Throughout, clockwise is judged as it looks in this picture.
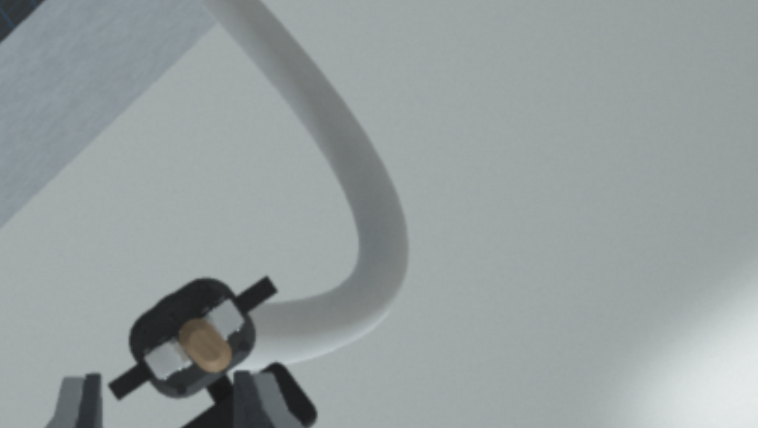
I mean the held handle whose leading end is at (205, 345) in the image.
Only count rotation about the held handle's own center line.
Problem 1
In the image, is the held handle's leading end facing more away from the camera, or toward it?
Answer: Toward
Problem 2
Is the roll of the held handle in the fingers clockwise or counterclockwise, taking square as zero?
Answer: Counterclockwise
